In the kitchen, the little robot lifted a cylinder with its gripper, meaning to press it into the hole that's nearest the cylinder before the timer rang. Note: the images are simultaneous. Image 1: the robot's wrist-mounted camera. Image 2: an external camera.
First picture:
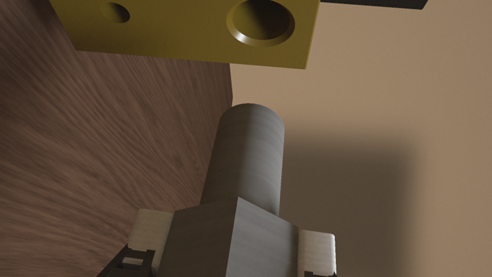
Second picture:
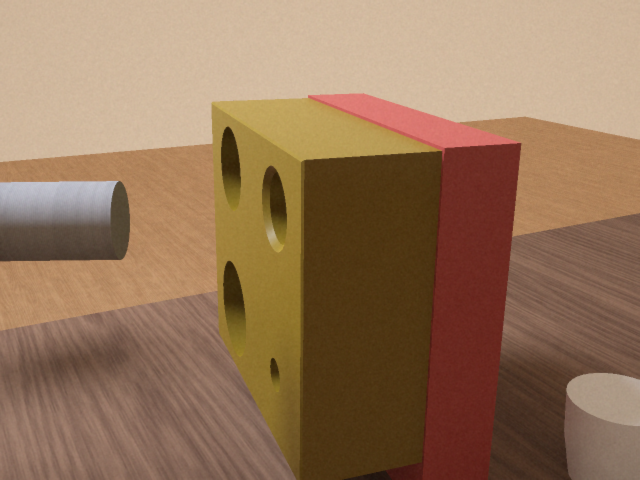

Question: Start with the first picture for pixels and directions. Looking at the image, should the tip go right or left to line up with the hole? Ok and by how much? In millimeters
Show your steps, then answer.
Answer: Tip at (251, 129), hole at (260, 24)
Gap along the axis ≈ 45.3 mm
Pushed straight in, it lands at (262, 26)
Its miss has a component of 2.4 px right
Scale that way ≈ 2.61 px/mm
Offset = 2.4 / 2.61 = 0.9 mm
Answer: Left, 0.9 mm
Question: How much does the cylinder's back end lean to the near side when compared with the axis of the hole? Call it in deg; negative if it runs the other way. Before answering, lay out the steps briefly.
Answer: If it were straight, the cylinder would be seen about 61° from end-on
It's seen about 43° from end-on
Its back end leans 61 - 43 = 18° to the near side, so its tip points to the far side
Answer: 18
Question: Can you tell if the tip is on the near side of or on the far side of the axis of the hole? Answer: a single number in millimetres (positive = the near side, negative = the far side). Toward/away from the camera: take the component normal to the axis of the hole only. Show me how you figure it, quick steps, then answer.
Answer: The first picture: tip at (251, 129), hole at (260, 24)
The second picture: tip at (120, 220), hole at (273, 209)
Let g be the gap along the axis, d the offset away from the first picture's camera, and s the offset to the right in the first picture
s ≈ 0.9 mm
In the first picture it looks 34.0 mm out along the axis: 0.74 g + 0.67 d = 34.0
In the second picture it looks 43.3 mm out along the axis: 0.96 g - 0.26 d - 0.09 s = 43.3
Solving: g = 45.4 mm, d = 0.6 mm
Answer: -0.6
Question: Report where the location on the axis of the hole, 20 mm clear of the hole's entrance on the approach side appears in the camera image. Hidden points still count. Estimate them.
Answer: (255, 66)
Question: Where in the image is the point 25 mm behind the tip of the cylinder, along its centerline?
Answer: (242, 186)
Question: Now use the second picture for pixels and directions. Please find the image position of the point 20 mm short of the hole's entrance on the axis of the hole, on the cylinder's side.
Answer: (208, 214)
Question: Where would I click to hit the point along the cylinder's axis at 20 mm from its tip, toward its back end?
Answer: (49, 221)
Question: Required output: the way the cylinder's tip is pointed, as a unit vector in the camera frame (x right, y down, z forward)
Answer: [1.00, -0.01, 0.02]
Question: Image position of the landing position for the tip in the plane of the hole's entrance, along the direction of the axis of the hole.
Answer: (274, 207)
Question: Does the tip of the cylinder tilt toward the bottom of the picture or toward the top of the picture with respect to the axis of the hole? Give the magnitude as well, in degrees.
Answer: Down, 4°
